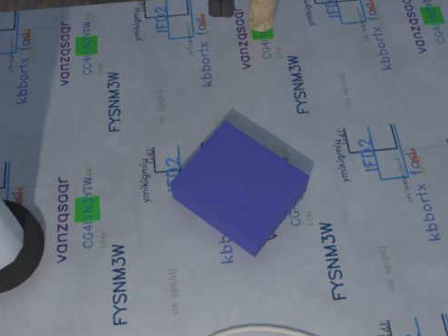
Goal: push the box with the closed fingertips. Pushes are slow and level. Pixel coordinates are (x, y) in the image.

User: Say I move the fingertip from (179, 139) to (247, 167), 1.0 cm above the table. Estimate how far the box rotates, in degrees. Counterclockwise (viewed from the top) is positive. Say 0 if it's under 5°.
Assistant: -33
